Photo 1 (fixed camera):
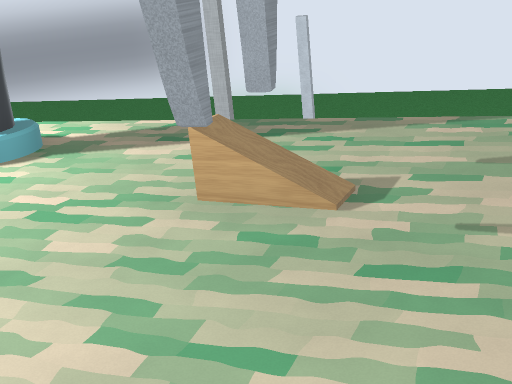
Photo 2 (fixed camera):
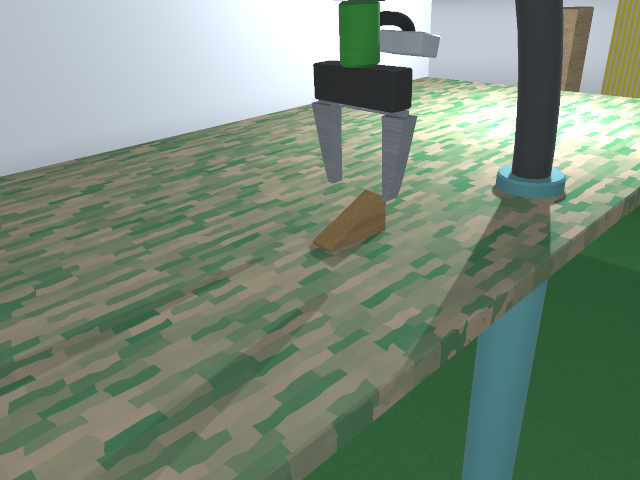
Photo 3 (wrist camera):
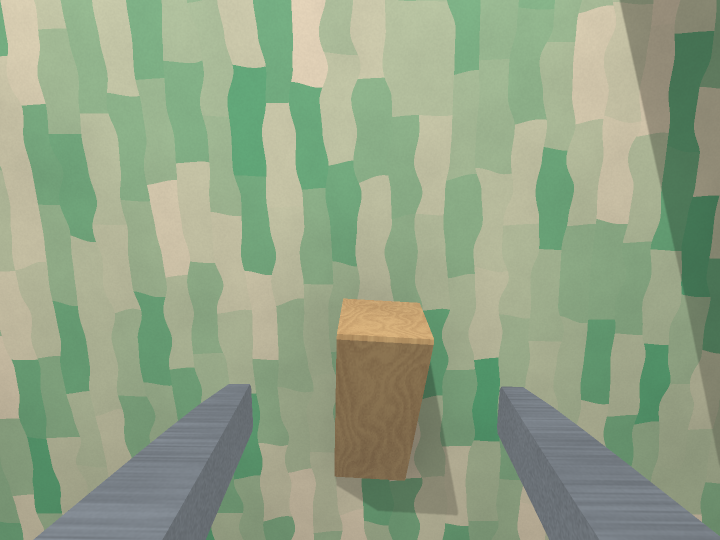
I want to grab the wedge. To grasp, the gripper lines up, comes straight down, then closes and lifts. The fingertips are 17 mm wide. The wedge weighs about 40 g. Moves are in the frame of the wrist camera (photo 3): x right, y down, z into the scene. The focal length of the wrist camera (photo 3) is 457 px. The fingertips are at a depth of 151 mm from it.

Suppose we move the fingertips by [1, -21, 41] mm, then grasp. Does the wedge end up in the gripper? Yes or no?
Yes
